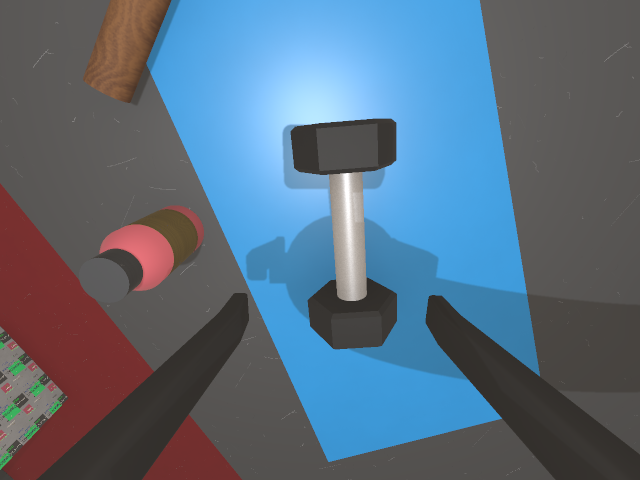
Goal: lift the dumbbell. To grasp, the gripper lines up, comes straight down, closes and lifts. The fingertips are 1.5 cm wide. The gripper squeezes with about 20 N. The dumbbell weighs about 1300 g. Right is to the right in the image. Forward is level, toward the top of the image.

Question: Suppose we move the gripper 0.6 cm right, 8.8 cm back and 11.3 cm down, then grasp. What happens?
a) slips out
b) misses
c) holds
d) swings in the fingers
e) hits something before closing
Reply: a

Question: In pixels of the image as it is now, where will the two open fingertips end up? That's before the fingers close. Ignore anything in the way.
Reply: (290, 330) and (382, 331)

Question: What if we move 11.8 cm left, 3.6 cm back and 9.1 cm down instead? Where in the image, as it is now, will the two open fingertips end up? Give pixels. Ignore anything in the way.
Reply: (119, 287) and (225, 288)
